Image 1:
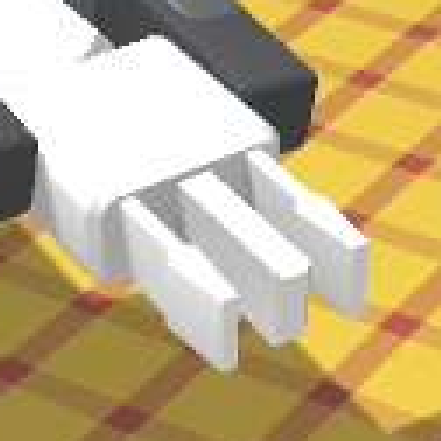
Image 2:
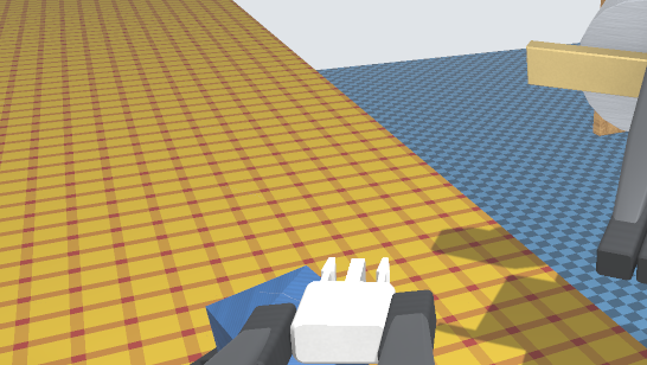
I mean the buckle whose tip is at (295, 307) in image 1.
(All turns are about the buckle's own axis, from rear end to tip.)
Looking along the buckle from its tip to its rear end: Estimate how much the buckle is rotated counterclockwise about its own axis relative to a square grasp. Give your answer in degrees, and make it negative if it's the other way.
7.5

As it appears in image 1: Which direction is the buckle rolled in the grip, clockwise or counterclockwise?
Counterclockwise

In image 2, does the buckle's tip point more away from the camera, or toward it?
Away
